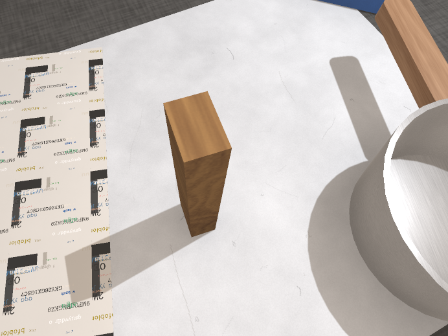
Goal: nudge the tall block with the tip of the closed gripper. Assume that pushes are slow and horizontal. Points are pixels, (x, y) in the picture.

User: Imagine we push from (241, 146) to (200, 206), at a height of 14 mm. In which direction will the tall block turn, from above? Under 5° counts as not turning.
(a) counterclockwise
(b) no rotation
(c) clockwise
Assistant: a
